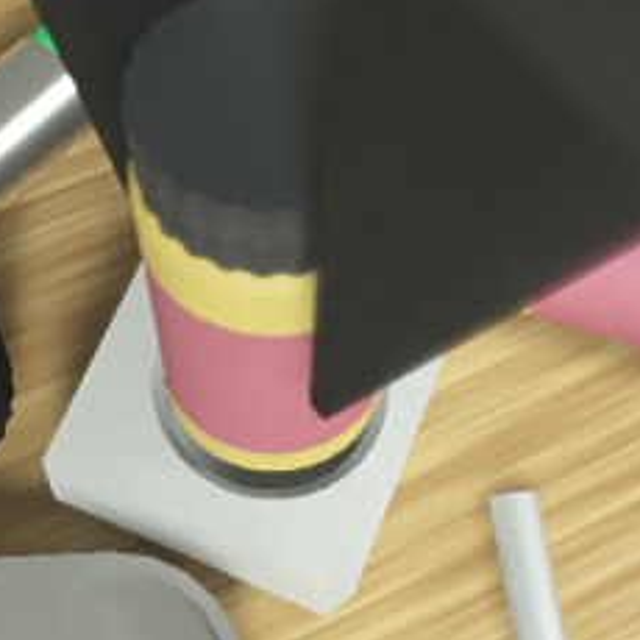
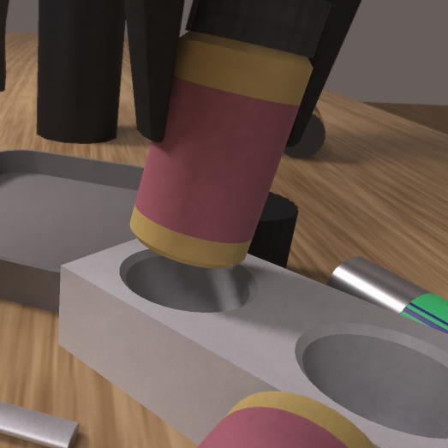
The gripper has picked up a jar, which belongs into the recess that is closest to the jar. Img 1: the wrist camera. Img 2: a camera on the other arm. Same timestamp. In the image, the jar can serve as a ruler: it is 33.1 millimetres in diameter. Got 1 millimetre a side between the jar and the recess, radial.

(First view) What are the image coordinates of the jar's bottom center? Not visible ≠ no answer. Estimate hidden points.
[273, 376]

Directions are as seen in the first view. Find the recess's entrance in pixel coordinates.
[271, 382]

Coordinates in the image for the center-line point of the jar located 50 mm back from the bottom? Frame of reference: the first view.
[274, 182]

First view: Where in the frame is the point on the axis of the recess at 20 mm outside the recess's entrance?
[285, 339]

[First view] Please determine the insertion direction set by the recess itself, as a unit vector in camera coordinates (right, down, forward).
[-0.09, 0.31, 0.95]

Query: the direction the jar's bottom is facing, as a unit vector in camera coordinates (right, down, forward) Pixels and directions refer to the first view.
[0.02, 0.43, 0.90]

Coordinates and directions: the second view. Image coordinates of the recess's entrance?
[187, 276]

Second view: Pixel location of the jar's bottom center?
[185, 244]

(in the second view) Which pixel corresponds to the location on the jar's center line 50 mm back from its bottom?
[241, 63]

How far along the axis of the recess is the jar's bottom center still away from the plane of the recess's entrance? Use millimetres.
9.3 mm

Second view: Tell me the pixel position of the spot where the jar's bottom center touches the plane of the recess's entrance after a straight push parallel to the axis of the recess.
[181, 273]

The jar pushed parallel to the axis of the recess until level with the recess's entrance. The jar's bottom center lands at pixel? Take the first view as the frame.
[267, 394]

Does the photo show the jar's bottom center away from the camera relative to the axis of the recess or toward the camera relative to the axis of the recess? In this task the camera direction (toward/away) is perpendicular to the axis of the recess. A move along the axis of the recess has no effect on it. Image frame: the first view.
Toward

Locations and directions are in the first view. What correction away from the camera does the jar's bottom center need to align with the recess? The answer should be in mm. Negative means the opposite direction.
2.1

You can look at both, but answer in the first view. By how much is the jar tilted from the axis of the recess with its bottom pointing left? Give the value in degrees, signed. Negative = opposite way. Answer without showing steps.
-8

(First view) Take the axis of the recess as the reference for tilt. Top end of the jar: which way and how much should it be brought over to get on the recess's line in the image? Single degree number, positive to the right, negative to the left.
8°

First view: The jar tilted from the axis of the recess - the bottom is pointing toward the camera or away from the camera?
Toward
